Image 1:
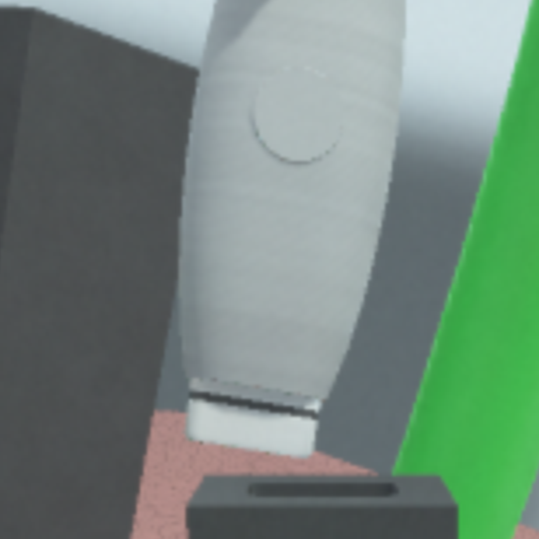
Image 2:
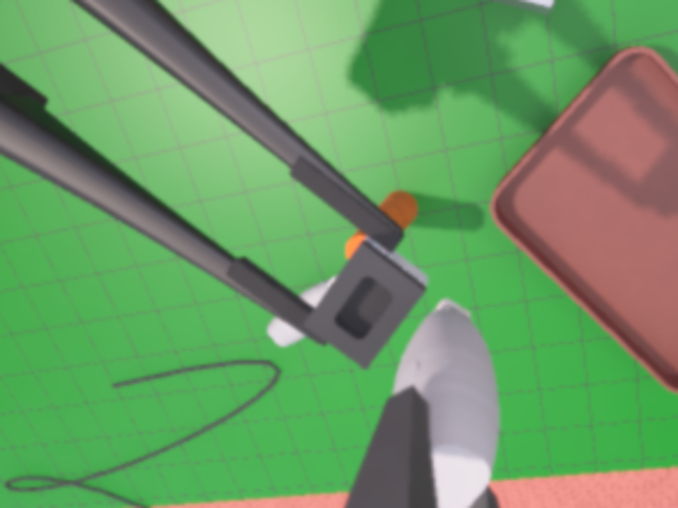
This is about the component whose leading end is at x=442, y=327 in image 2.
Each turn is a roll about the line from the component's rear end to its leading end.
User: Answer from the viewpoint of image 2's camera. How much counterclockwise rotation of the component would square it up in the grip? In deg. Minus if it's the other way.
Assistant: -25

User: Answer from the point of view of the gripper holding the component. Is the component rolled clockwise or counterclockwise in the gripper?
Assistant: counterclockwise
